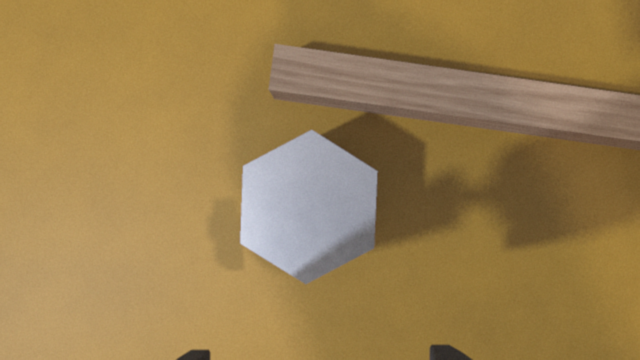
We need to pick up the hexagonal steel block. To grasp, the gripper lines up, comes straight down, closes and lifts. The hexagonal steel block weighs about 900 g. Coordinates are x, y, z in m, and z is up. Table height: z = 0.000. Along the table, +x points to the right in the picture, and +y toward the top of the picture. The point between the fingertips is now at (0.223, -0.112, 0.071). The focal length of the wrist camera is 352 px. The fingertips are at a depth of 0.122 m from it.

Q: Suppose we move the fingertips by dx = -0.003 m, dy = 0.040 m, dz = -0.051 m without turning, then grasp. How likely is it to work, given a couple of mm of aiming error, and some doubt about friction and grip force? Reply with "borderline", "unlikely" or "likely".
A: likely

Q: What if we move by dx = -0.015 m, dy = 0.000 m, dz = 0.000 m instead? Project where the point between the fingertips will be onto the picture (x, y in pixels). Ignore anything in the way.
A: (278, 358)

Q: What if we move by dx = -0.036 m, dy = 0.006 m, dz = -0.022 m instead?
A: (232, 316)

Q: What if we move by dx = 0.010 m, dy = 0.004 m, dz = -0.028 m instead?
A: (343, 314)

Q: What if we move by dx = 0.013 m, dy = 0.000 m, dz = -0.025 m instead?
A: (349, 326)

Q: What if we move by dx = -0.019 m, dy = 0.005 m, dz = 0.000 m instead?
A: (264, 345)
